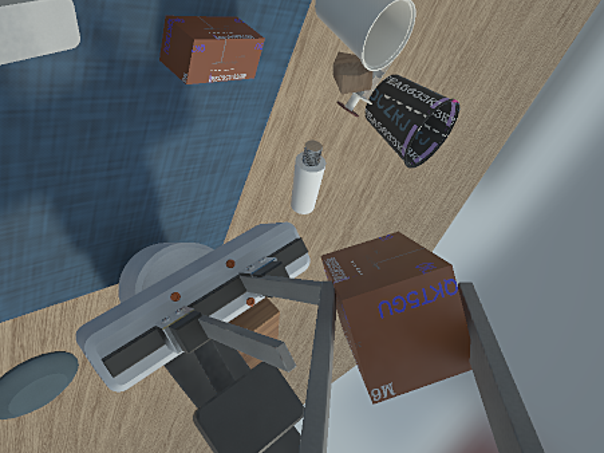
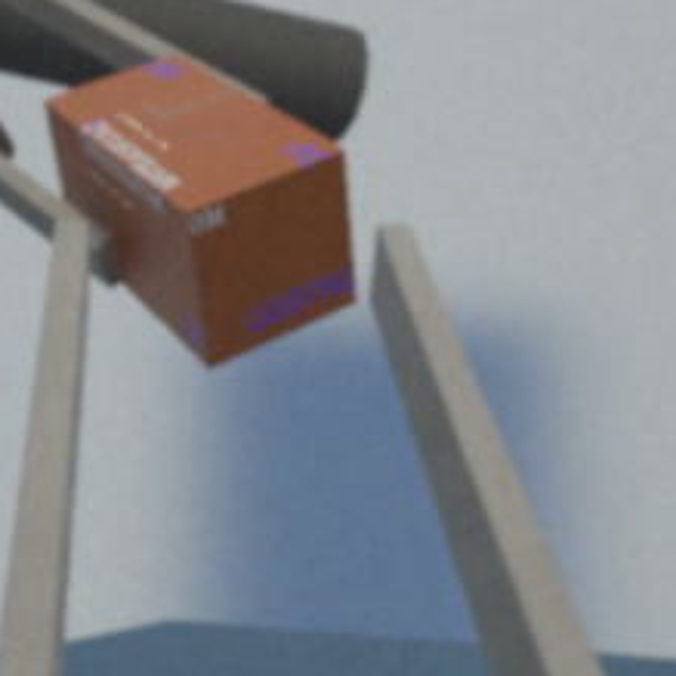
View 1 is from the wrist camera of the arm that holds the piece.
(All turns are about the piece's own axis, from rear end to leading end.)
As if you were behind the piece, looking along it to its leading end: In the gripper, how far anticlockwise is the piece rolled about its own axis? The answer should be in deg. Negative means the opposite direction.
16
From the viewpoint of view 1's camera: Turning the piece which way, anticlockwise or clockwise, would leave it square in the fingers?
Clockwise
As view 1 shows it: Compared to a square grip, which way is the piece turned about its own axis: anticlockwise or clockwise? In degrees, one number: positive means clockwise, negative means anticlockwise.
-16
